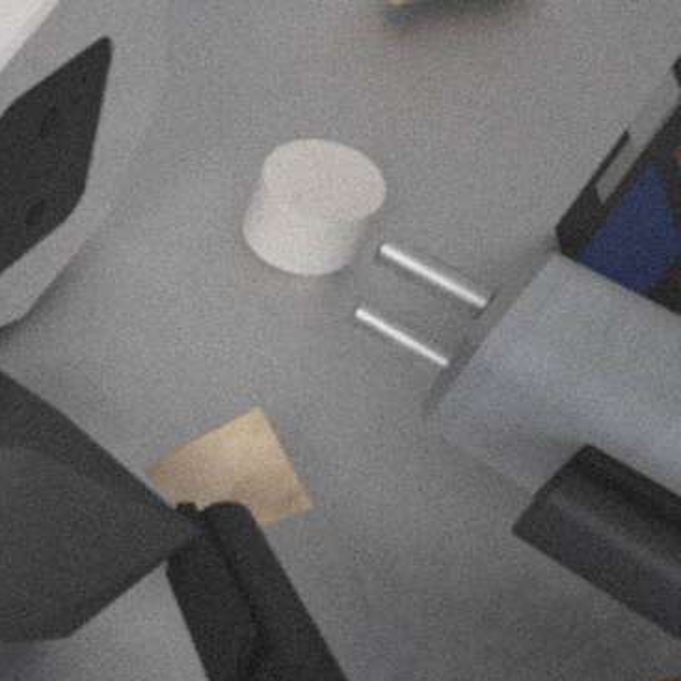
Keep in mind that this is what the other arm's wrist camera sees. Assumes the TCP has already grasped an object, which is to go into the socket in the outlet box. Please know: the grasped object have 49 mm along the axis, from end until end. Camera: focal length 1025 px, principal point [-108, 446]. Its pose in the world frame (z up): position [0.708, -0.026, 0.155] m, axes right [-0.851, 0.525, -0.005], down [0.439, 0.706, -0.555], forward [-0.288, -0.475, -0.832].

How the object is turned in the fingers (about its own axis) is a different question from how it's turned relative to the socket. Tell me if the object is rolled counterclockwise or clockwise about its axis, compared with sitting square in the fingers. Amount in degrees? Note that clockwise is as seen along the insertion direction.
20 deg counterclockwise
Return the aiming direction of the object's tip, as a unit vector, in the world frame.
[0.25, -0.97, 0.00]
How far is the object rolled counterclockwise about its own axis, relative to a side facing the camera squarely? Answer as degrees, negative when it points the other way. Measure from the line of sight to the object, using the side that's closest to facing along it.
-28
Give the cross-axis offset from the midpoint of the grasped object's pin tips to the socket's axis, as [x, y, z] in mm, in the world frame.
[6.9, 1.8, -6.8]
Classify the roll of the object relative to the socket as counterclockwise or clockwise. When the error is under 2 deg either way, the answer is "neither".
Counterclockwise
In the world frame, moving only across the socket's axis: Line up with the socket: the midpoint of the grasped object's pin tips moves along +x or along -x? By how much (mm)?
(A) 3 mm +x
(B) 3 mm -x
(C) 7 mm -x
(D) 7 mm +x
D
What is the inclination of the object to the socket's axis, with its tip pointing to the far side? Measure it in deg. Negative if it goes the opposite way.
0
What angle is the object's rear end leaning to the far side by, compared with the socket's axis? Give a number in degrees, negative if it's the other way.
0
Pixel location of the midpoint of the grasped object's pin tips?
[367, 280]
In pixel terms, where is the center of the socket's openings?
[42, 168]
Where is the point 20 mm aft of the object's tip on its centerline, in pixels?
[502, 357]
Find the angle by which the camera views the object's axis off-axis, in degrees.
82
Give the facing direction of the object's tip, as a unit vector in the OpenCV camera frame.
[-0.72, -0.58, 0.39]
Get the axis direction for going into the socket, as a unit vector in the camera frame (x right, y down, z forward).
[-0.72, -0.58, 0.39]
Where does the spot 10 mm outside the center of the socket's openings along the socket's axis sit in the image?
[91, 198]
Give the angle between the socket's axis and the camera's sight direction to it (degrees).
65
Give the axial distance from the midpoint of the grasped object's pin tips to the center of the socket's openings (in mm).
52
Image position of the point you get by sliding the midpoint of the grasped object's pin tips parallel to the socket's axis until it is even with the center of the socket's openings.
[75, 114]
